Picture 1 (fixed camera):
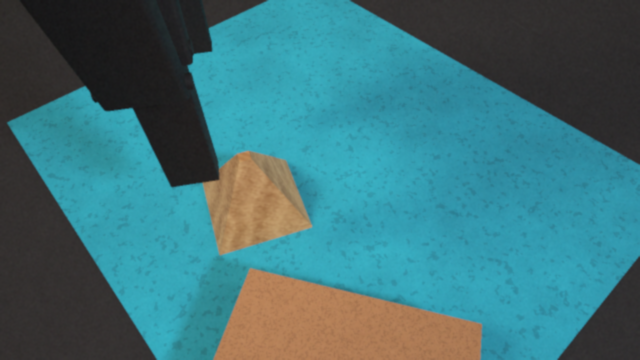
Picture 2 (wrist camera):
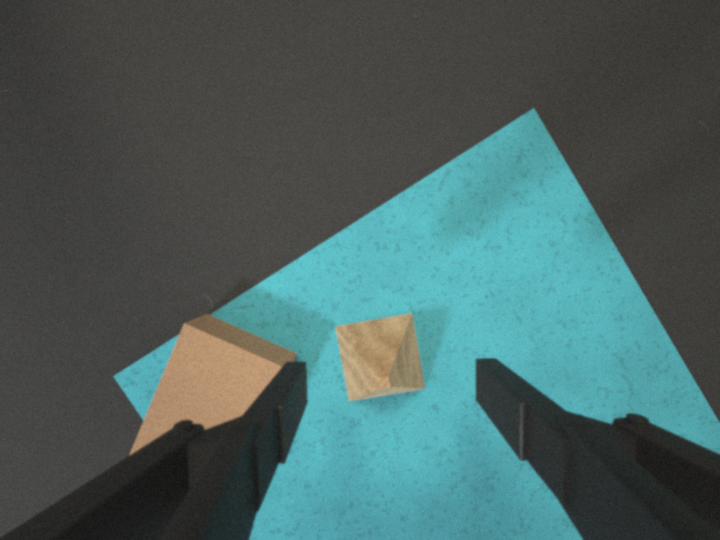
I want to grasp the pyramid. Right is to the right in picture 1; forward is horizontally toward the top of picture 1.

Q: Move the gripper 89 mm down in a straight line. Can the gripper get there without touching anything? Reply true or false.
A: false
